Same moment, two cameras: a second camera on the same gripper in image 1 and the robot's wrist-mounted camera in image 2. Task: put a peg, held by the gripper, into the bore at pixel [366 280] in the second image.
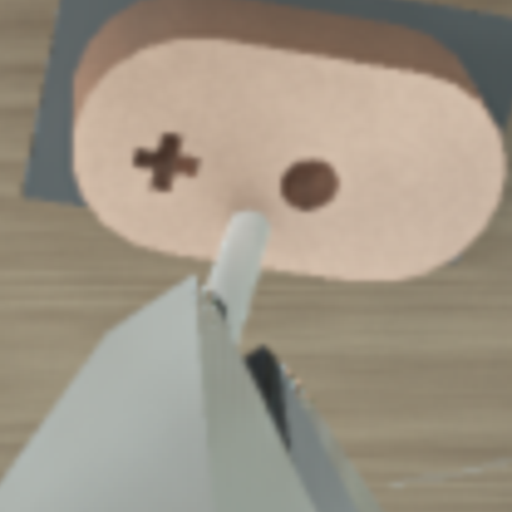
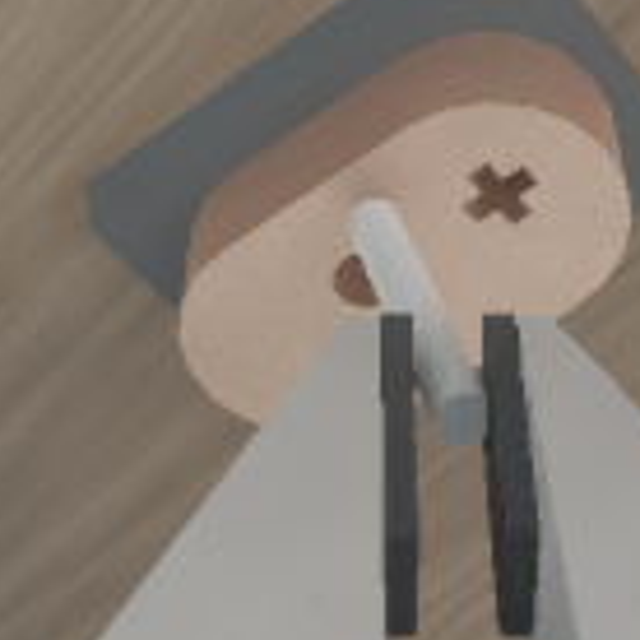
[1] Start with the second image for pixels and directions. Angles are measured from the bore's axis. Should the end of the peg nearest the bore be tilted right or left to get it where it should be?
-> right
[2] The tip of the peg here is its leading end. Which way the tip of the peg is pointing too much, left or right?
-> It points too much to the left.
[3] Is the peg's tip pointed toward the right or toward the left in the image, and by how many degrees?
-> Toward the left, 11°
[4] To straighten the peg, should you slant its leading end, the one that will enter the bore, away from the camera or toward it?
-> toward
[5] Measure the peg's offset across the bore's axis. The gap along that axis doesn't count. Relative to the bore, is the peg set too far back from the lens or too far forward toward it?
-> Too far forward toward the lens, 7.3 mm.
